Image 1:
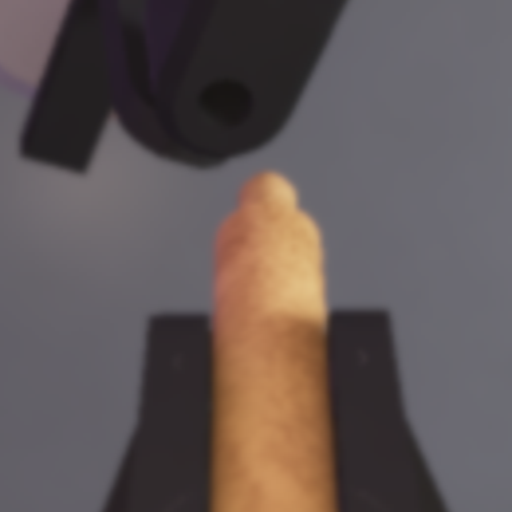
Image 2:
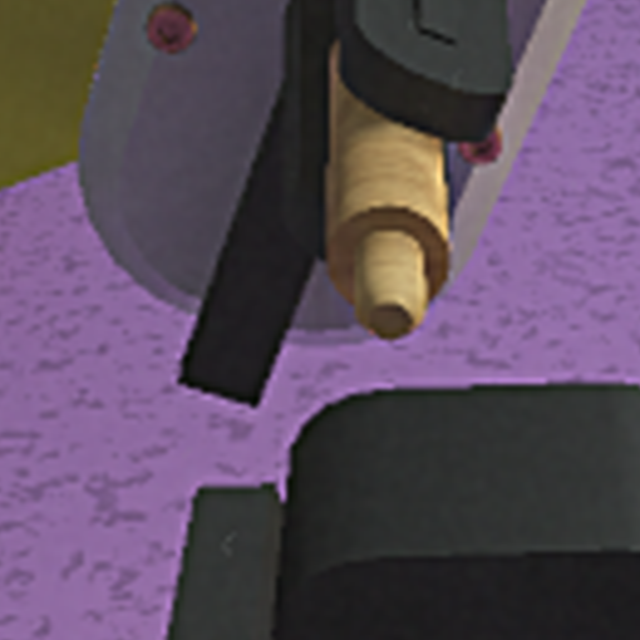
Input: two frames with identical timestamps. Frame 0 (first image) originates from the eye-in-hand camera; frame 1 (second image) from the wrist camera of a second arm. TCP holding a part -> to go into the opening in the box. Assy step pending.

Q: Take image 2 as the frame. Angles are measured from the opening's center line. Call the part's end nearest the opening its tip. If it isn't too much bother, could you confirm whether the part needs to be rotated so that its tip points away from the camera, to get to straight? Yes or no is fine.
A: Yes
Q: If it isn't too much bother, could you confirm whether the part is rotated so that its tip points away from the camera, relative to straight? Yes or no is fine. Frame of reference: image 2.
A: No
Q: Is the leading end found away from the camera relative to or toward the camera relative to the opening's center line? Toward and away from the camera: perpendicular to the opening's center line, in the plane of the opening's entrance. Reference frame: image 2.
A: toward
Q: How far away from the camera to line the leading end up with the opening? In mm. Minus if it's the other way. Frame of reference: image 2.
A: 2.8
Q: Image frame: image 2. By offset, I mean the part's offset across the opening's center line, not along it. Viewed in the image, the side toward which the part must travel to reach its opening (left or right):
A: Right
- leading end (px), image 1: (266, 186)
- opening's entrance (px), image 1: (225, 104)
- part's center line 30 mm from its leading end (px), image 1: (271, 433)
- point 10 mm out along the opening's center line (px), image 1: (237, 167)
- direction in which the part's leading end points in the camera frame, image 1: [-0.03, -0.69, 0.73]
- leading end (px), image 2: (390, 321)
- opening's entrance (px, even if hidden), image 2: (400, 458)
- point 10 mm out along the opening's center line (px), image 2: (402, 362)
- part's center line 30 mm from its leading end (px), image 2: (384, 130)
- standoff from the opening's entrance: 10.5 mm
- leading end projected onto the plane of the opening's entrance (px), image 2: (386, 422)
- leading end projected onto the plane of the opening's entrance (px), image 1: (251, 119)
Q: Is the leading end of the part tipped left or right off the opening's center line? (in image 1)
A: right
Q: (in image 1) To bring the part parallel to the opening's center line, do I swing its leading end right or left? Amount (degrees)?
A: left, 6 degrees
